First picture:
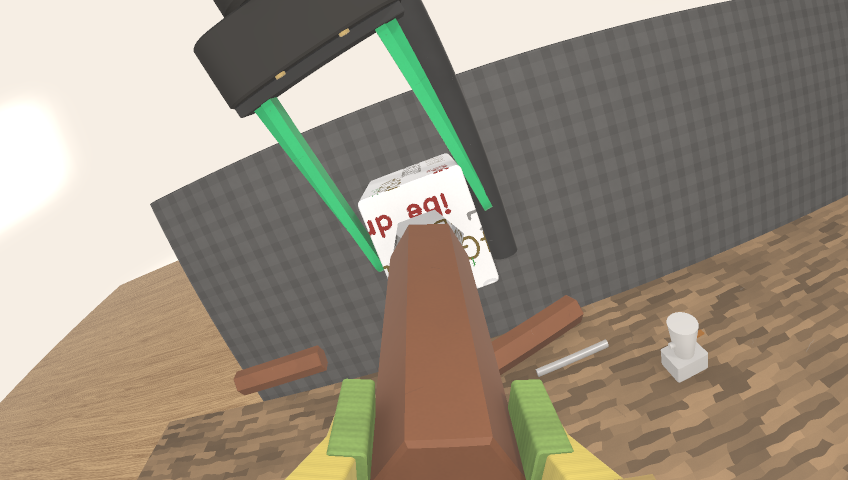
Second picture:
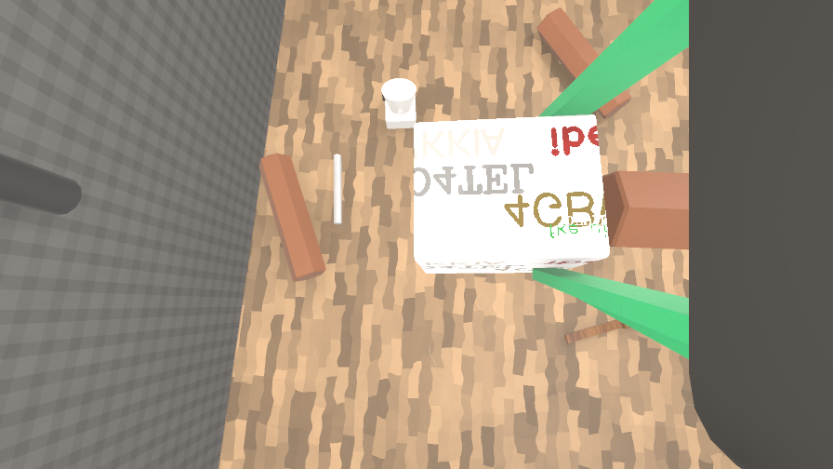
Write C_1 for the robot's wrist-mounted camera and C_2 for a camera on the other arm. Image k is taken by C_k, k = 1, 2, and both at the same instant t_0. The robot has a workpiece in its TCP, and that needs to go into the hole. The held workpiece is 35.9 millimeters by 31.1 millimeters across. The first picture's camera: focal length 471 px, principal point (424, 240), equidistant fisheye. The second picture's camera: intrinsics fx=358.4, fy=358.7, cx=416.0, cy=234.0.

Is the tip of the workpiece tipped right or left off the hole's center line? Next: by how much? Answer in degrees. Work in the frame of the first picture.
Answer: Right, 1 deg

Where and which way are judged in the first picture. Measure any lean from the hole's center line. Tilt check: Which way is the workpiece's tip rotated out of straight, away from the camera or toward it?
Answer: The tip is rotated 5° toward the camera.

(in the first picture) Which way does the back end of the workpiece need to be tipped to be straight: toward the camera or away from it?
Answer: The back end needs to be tipped toward the camera.

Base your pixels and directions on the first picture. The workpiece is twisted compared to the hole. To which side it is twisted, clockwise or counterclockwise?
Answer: Clockwise

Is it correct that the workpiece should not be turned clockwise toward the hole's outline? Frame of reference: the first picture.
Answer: Yes
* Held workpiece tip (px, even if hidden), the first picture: (429, 254)
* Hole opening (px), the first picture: (427, 246)
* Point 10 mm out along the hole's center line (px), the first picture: (428, 252)
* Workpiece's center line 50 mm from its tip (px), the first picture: (433, 307)
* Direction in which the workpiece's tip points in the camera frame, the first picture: [-0.02, -0.36, 0.93]
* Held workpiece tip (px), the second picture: (602, 210)
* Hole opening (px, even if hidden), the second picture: (572, 210)
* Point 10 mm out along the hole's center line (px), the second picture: (596, 210)
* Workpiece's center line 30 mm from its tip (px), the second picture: (672, 212)
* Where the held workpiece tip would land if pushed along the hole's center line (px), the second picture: (572, 210)
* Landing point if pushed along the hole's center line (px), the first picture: (427, 247)
